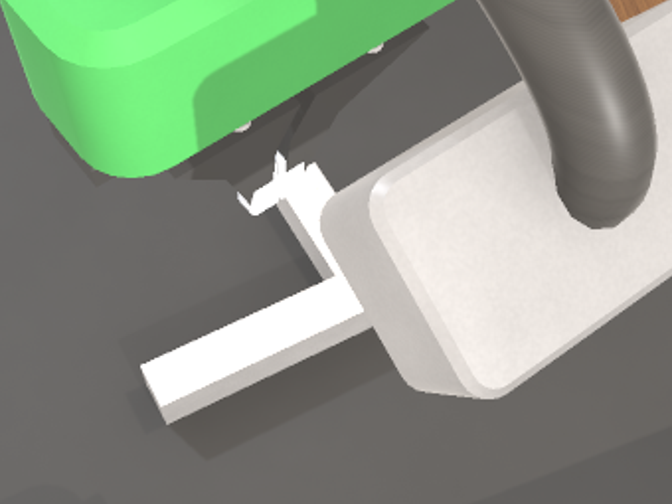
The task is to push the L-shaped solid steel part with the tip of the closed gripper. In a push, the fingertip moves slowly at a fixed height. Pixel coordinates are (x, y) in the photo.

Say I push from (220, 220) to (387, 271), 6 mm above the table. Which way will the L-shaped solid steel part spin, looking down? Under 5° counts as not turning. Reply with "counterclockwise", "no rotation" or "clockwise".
clockwise
